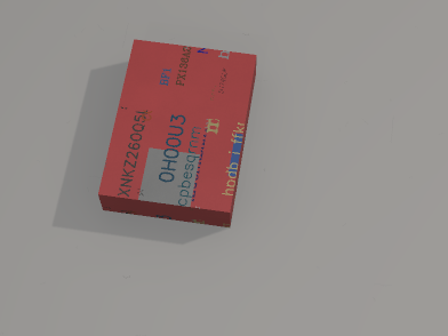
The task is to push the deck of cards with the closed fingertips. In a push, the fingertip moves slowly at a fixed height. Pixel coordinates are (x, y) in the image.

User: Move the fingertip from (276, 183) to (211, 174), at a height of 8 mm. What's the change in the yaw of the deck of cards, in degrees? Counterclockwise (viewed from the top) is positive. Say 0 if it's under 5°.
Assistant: -9
